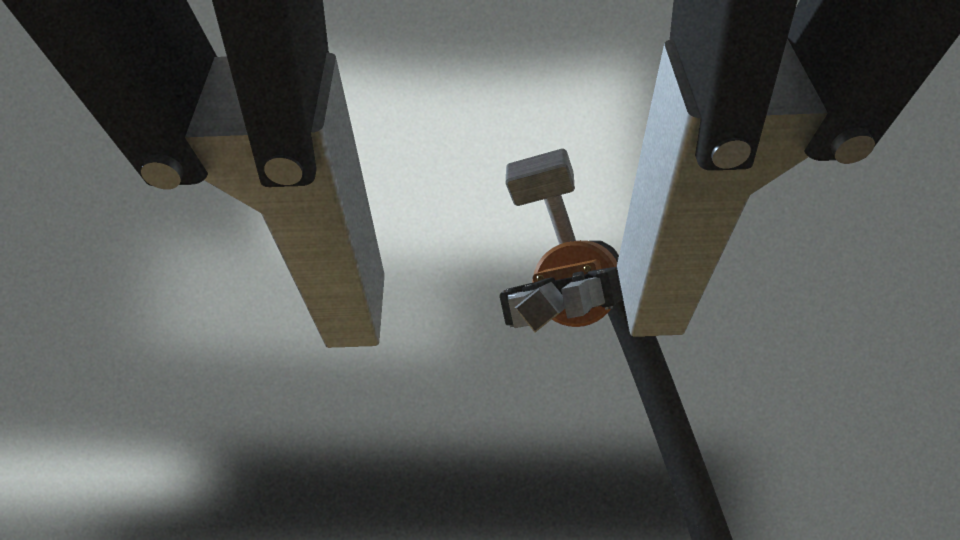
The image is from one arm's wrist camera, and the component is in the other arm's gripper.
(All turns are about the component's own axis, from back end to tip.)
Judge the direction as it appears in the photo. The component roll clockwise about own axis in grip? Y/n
no

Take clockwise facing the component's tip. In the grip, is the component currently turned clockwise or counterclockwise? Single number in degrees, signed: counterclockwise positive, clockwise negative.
+28
